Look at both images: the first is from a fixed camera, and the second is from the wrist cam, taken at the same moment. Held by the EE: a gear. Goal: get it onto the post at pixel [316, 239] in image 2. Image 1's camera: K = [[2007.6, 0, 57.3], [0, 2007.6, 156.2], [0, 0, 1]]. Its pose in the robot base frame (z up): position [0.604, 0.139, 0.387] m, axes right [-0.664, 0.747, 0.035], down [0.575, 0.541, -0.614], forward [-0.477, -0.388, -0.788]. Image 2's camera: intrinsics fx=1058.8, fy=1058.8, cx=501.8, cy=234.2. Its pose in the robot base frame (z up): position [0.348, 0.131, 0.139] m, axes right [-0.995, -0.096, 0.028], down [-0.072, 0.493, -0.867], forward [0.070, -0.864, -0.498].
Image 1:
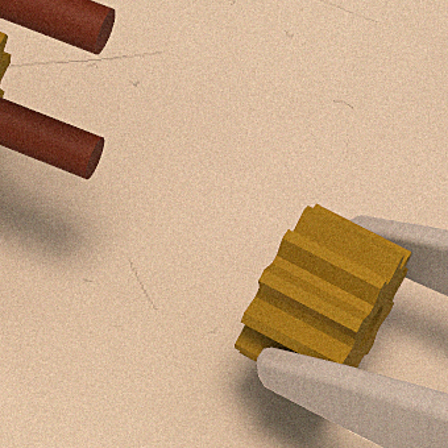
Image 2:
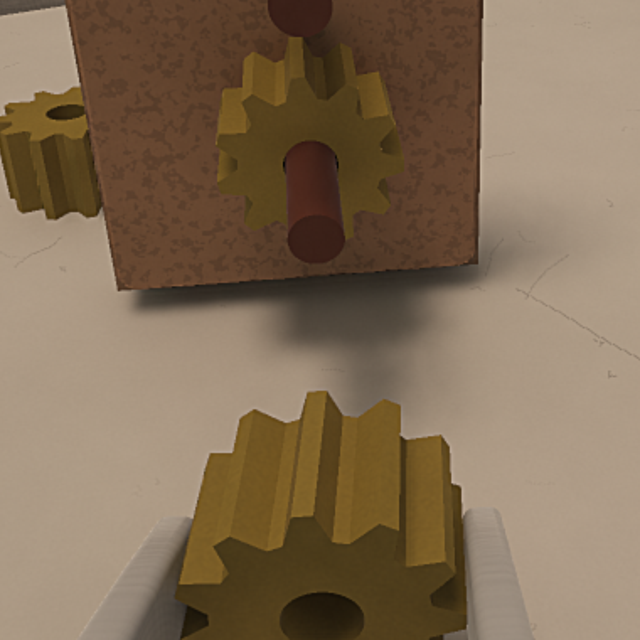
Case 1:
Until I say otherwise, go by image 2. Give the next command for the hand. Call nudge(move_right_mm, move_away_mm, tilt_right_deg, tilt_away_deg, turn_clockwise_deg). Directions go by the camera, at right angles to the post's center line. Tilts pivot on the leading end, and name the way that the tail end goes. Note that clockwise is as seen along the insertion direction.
nudge(0.1, -16.2, 6, -1, 0)
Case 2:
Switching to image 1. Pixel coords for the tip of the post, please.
(95, 158)
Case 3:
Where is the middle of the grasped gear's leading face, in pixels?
(276, 278)
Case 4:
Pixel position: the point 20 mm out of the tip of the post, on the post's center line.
(180, 192)
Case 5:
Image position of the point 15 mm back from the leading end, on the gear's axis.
(338, 310)
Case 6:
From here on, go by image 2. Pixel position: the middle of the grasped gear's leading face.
(333, 489)
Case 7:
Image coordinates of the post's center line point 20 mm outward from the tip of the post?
(321, 303)
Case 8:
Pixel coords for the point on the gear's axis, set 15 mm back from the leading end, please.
(326, 571)
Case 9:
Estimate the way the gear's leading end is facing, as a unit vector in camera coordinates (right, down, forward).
[-0.07, -0.51, 0.86]
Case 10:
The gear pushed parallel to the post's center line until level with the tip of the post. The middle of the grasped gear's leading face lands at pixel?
(321, 317)
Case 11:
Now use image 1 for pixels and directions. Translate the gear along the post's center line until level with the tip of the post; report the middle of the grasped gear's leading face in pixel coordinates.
(91, 203)
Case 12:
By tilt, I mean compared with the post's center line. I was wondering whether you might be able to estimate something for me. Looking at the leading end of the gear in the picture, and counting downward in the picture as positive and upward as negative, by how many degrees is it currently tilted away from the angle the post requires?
-5.8°
